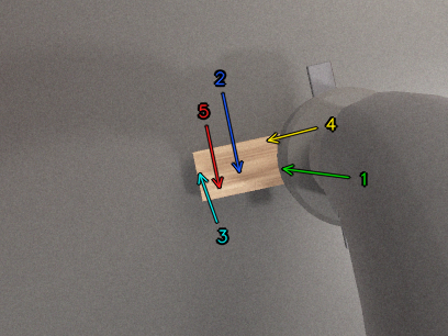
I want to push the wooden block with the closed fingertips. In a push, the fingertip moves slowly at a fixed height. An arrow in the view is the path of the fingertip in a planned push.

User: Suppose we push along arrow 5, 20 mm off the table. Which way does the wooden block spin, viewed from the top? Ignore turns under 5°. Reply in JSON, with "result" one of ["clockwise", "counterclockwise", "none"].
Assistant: {"result": "counterclockwise"}
